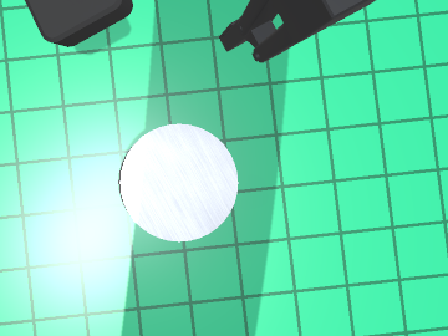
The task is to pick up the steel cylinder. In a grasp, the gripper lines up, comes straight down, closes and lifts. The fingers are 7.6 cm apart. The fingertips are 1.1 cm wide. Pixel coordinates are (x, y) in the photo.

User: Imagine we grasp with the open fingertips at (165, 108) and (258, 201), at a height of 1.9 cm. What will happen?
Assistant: It slips out as the fingers close.
